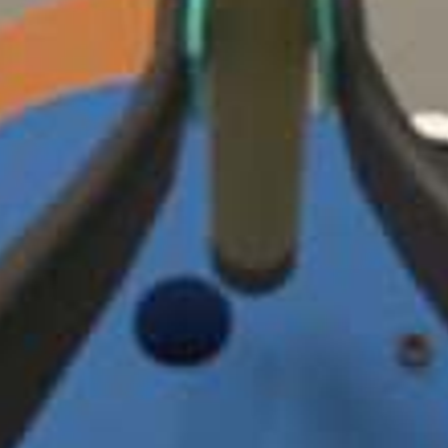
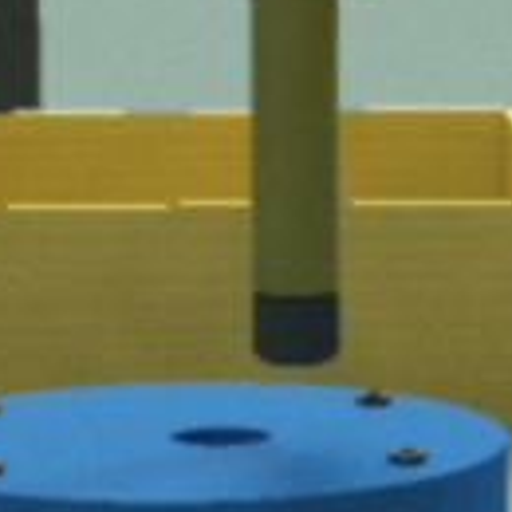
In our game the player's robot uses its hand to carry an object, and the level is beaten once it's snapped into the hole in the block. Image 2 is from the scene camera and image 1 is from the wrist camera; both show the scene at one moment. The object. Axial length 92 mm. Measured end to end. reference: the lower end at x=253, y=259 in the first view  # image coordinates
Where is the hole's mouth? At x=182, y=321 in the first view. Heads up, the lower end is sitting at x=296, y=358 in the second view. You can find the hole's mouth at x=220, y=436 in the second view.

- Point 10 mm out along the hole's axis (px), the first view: x=178, y=284
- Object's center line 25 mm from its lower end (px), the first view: x=255, y=160
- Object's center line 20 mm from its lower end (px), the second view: x=295, y=199
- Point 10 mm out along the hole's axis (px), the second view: x=219, y=357
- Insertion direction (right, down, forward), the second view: [0.01, 0.98, 0.20]
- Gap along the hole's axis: 10 mm
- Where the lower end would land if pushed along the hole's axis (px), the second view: x=297, y=438
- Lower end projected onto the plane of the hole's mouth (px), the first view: x=254, y=296
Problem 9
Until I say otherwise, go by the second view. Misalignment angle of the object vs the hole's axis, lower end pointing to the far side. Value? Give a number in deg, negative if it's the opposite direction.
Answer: 3.3
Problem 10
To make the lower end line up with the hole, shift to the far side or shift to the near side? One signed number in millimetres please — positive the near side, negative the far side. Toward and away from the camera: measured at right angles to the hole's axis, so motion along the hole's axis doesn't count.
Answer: -2
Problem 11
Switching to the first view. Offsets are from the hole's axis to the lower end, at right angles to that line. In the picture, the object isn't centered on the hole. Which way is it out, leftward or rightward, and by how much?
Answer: Rightward, 9 mm
